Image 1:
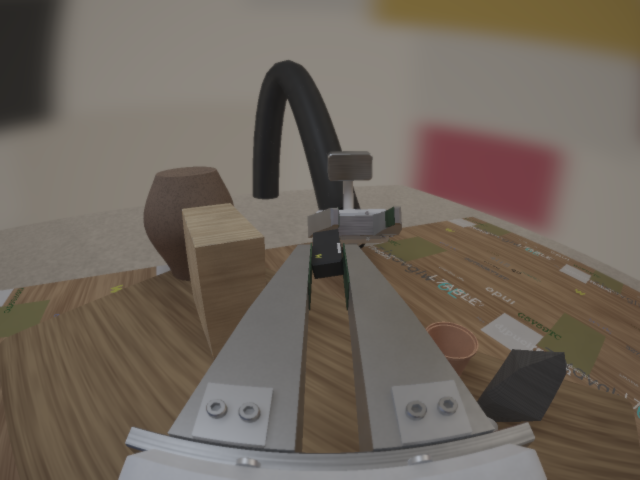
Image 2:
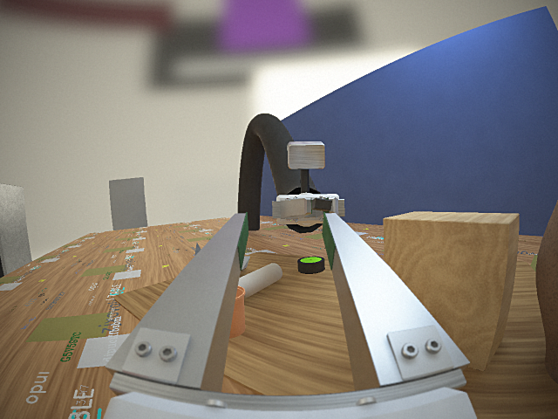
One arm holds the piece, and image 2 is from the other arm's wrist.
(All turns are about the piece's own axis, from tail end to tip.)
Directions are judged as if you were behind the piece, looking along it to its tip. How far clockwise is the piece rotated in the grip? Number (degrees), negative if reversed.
-10
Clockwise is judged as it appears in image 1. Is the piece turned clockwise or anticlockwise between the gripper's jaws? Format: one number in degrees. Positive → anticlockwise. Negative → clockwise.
10
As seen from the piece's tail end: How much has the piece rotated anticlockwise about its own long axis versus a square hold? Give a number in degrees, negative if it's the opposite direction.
10
